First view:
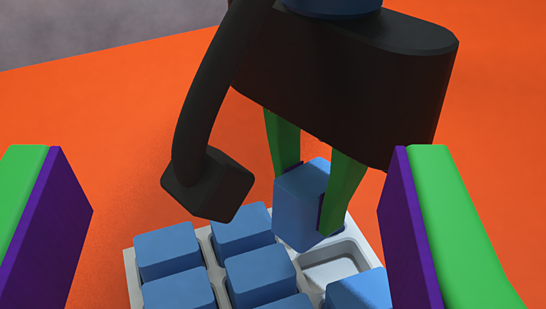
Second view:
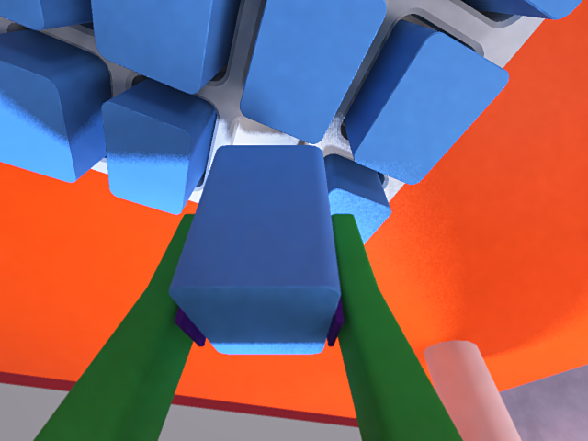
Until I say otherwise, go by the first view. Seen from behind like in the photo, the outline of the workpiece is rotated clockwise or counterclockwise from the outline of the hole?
counterclockwise
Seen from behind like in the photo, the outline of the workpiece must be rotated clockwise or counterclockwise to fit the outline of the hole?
clockwise
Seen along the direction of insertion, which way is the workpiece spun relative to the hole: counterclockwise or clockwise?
It's spun counterclockwise.
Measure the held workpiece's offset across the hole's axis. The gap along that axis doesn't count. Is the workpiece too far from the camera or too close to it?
Too close to the camera, by 3.7 mm.
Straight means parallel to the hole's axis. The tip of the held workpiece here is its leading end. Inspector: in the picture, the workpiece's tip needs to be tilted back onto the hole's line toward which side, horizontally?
Right
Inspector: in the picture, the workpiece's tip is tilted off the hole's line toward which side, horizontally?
Left
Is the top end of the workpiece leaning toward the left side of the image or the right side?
Right side
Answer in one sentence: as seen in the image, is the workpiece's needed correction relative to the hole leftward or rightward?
Its needed correction is rightward.
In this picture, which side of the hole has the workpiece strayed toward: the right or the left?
It has strayed toward the left.
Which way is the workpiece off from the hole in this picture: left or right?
left
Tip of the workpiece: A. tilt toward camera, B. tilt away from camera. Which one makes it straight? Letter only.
B
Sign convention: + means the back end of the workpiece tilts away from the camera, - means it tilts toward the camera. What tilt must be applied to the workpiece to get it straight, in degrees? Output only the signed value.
-7
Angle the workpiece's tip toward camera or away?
away
